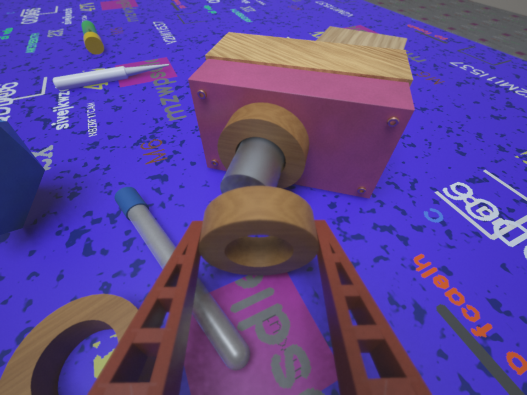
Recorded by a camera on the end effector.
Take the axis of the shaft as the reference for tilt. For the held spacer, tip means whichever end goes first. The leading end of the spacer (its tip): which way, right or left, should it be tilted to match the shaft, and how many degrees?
Right, 15°

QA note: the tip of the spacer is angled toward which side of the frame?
Left
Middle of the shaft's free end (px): (245, 194)
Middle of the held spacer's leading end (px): (258, 221)
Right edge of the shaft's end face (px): (271, 203)
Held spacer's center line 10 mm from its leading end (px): (259, 246)
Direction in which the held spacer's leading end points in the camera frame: [-0.02, -0.78, 0.63]
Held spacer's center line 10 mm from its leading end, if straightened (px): (251, 244)
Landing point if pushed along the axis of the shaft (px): (265, 201)
